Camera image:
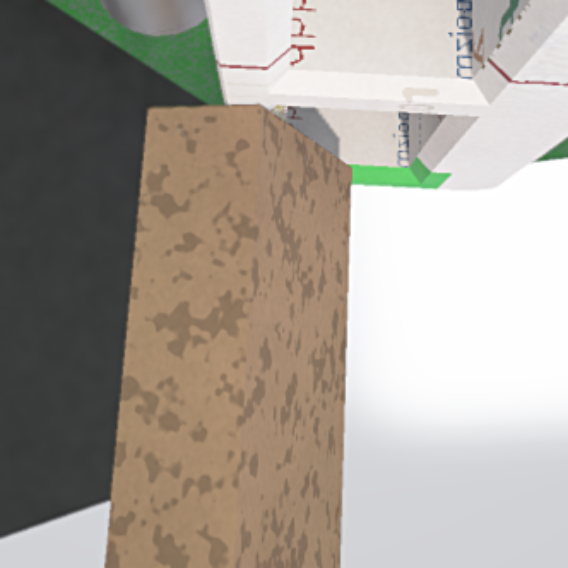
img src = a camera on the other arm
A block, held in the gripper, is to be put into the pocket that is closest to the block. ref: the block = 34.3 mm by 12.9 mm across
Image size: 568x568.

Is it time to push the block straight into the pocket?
No. Turn the block 20 deg clockwise, as seen from its back end. Move the block 1.16 cm right and 0.46 cm farther from the camera. Then push it straight in.
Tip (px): [261, 139]
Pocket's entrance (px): [356, 151]
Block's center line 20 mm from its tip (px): [251, 312]
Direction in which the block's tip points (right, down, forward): [0.07, -0.95, 0.30]
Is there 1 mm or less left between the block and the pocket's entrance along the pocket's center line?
Yes
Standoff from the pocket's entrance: 0.01 cm
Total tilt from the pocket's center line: 0 deg
